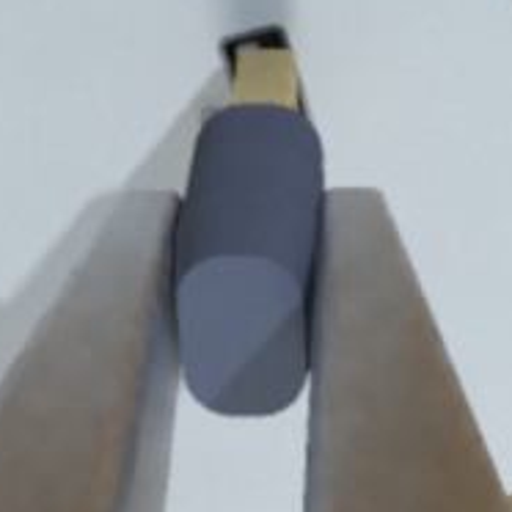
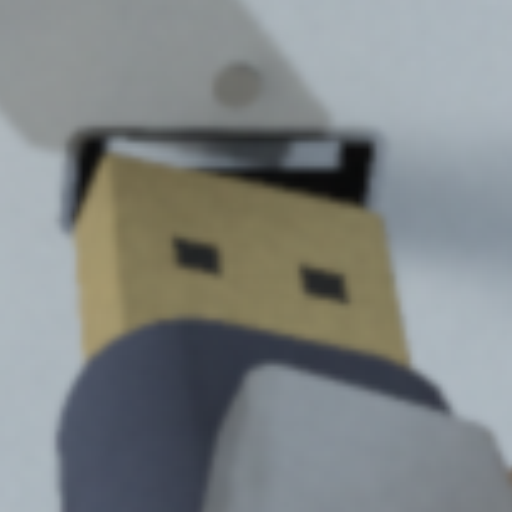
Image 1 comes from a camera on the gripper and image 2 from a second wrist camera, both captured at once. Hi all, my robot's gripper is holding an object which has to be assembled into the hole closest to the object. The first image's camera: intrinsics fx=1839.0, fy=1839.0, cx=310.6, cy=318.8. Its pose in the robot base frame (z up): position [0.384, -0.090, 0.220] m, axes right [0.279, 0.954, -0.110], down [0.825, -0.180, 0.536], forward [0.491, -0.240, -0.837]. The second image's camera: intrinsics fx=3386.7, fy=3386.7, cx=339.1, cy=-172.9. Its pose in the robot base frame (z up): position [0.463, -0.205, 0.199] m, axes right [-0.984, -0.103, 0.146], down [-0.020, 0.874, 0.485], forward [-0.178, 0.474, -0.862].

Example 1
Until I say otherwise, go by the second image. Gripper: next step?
Twist the object 15° anticlockwise, as seen from its tail end. Then push it straight in.
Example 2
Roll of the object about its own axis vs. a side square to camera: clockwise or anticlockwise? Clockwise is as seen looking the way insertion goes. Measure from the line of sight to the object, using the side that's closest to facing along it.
Clockwise
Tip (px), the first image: [270, 116]
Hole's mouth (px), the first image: [272, 103]
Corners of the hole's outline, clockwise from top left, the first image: [221, 42], [278, 28], [321, 161], [266, 175]
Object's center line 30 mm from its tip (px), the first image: [244, 319]
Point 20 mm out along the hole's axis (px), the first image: [255, 219]
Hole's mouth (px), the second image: [223, 183]
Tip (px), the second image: [228, 220]
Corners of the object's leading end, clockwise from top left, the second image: [107, 146], [385, 210], [345, 292], [70, 231]
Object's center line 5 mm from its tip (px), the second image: [239, 301]
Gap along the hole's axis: 2.4 mm
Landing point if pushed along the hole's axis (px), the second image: [222, 182]
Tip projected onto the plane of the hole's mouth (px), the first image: [272, 104]
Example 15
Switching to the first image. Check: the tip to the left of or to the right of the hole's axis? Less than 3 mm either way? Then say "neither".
neither
